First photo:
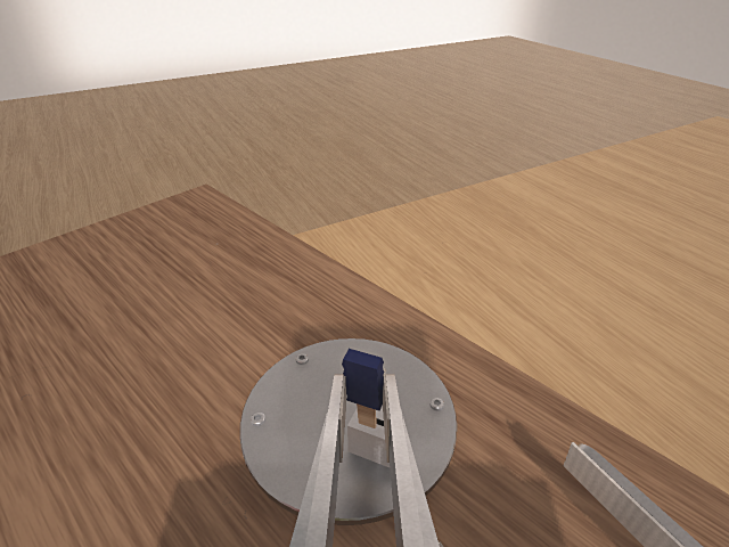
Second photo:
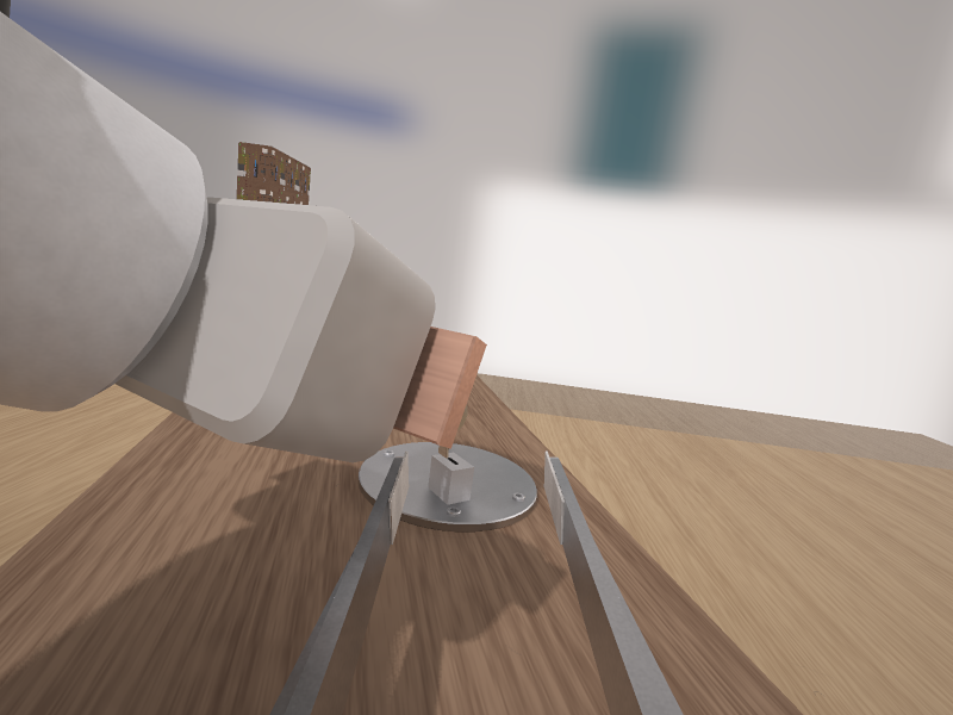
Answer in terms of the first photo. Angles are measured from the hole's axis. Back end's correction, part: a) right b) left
a
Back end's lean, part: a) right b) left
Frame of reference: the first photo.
b
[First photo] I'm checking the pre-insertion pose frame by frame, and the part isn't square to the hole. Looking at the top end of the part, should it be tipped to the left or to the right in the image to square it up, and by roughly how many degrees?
To the right, about 3°
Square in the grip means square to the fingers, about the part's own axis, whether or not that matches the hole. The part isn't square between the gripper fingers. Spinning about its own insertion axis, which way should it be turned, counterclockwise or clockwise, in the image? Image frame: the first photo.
counterclockwise
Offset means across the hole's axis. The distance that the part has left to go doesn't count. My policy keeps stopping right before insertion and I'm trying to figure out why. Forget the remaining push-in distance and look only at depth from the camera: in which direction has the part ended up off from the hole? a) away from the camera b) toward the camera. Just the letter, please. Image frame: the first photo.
b
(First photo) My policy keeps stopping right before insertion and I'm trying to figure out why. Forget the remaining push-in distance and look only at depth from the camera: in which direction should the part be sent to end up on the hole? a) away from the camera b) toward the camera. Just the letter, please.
a
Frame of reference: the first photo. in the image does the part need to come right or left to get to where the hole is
right
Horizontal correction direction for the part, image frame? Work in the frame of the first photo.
right
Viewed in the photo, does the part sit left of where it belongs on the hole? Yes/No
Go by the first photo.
Yes
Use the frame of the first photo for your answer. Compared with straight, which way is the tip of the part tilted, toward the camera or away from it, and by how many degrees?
Away from the camera, 4°
